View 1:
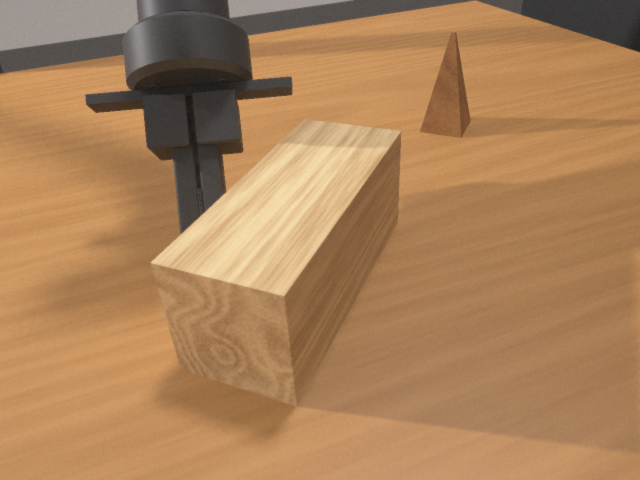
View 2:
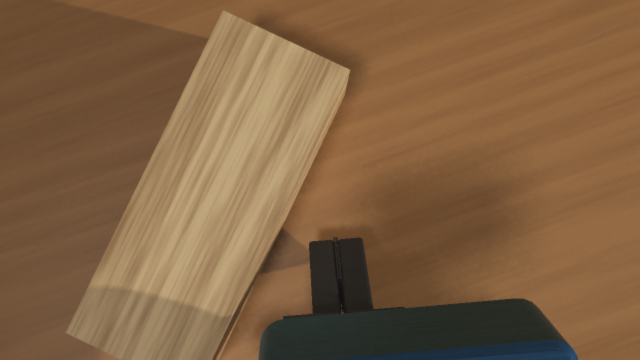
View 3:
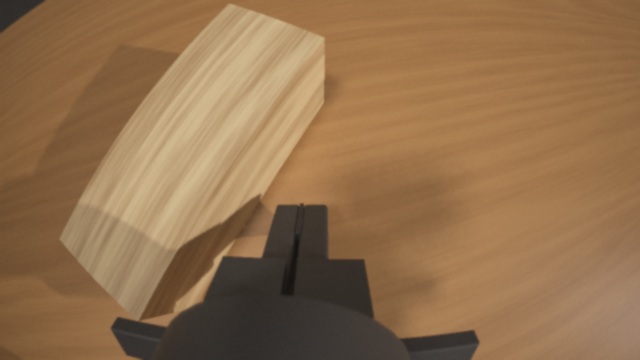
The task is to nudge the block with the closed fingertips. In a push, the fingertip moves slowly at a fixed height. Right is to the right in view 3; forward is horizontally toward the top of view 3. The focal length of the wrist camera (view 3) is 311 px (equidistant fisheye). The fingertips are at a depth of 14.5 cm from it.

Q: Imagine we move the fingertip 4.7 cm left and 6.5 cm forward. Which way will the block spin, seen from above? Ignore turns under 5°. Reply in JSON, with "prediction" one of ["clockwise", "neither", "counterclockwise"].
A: {"prediction": "counterclockwise"}

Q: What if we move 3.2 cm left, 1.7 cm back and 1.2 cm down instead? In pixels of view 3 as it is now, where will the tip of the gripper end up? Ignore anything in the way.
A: (241, 256)
